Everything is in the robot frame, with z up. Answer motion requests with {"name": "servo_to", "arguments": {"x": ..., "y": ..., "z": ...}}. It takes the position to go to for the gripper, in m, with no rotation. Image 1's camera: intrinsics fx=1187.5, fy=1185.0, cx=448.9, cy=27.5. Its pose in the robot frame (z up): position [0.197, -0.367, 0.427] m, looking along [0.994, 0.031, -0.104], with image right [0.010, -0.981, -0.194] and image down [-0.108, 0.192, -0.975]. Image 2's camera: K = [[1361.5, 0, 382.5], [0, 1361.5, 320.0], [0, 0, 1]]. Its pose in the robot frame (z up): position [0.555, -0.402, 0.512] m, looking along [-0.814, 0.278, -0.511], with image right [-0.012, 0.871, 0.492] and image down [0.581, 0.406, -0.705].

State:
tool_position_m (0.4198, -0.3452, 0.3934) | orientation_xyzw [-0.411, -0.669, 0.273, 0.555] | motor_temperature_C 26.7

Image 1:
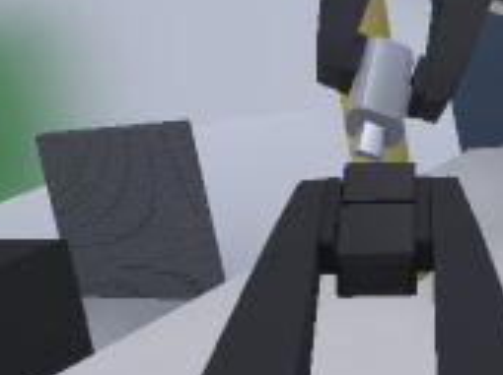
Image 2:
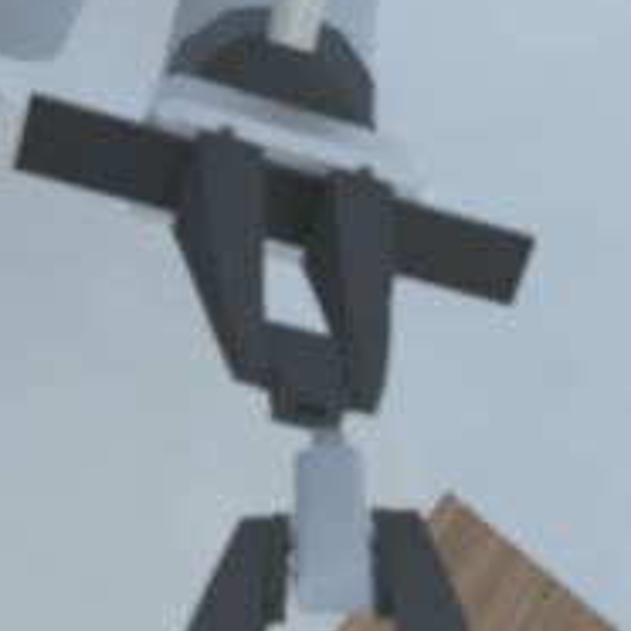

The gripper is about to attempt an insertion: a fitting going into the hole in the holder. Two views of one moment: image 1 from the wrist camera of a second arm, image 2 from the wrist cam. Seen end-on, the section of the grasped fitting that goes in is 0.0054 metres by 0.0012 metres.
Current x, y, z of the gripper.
(0.4198, -0.3452, 0.3934)
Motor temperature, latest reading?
26.7 C
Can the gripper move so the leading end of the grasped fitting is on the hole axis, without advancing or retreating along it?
{"name": "servo_to", "arguments": {"x": 0.4200, "y": -0.3473, "z": 0.3926}}
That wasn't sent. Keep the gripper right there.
{"name": "servo_to", "arguments": {"x": 0.4198, "y": -0.3452, "z": 0.3934}}
